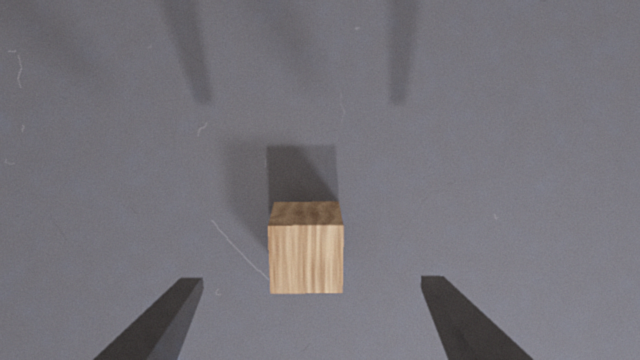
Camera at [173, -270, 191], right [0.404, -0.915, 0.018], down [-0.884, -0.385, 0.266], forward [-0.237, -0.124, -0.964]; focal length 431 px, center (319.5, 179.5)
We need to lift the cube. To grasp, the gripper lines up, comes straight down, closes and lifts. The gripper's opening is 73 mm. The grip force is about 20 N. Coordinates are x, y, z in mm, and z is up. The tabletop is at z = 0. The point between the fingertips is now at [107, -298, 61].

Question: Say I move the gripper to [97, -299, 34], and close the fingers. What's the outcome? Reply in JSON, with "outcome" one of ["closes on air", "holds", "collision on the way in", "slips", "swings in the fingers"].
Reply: {"outcome": "closes on air"}

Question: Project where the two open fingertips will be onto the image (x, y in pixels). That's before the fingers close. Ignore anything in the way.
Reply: [210, 271] and [392, 270]

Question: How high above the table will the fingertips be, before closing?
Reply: 34 mm
